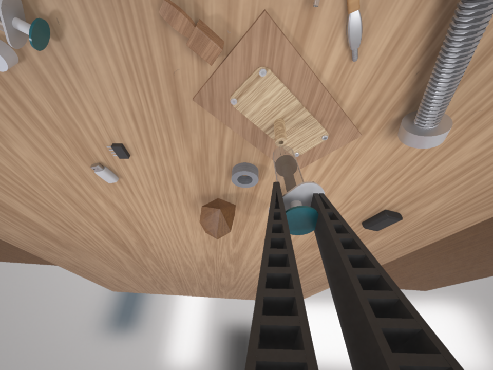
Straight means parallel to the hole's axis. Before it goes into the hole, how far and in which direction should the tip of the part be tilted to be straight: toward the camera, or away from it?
17° toward the camera
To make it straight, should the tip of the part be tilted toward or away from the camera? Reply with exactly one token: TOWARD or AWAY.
TOWARD
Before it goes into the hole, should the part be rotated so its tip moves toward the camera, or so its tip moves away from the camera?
It should be rotated so its tip moves toward the camera.
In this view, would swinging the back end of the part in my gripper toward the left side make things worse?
No
